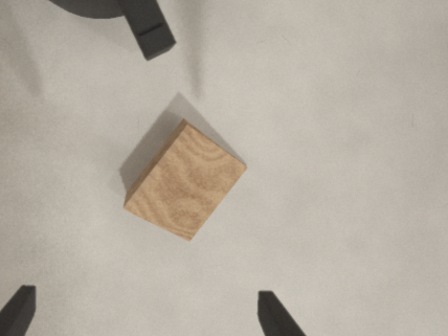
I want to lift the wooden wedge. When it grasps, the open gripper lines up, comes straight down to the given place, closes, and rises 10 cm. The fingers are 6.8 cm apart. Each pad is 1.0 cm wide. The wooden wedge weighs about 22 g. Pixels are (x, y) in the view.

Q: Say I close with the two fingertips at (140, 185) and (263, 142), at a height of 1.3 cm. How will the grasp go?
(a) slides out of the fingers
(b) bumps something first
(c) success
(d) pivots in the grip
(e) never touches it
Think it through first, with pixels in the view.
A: Way in: a finger hits the wooden wedge at (134, 199).
Answer: b
